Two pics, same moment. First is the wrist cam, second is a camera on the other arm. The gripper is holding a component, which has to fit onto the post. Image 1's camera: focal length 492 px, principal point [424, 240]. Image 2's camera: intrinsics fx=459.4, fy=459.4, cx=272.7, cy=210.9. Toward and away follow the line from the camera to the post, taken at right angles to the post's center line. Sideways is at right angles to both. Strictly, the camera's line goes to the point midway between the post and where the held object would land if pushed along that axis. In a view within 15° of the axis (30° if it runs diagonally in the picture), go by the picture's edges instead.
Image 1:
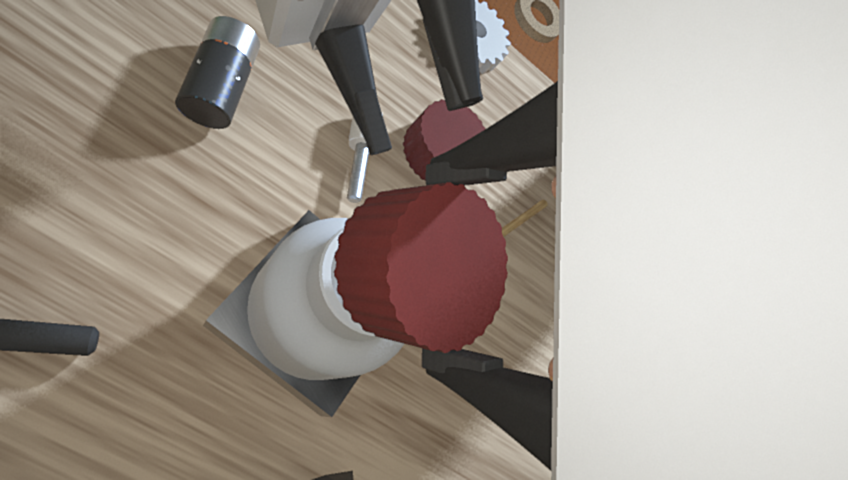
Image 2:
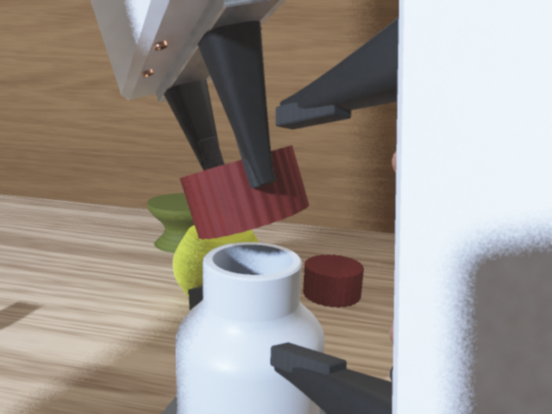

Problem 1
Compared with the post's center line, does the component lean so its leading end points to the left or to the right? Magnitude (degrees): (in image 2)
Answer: right, 18 deg
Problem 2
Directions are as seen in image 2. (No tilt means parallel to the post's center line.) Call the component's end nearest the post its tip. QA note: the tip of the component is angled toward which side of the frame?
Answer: Right
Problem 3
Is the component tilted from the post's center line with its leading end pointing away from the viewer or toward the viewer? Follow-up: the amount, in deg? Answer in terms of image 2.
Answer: toward, 10 deg
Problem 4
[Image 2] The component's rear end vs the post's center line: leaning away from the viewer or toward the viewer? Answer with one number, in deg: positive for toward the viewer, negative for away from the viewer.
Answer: -10
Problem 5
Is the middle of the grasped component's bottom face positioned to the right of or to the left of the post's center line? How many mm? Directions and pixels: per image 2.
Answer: 0 mm
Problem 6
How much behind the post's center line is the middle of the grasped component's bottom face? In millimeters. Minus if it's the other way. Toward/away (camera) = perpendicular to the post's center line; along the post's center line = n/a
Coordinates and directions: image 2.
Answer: 0
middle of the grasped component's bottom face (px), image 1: [398, 263]
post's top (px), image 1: [378, 275]
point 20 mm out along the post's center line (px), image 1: [402, 261]
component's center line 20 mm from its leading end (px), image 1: [442, 266]
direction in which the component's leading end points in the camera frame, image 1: [-0.66, 0.00, 0.75]
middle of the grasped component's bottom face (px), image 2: [254, 220]
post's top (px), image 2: [252, 258]
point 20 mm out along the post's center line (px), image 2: [254, 212]
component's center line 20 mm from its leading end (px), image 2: [239, 173]
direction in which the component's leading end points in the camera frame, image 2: [0.28, 0.95, 0.12]
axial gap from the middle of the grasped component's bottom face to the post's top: 17 mm
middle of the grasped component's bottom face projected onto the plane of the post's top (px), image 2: [253, 258]
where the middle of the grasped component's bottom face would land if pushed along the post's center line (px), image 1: [378, 275]
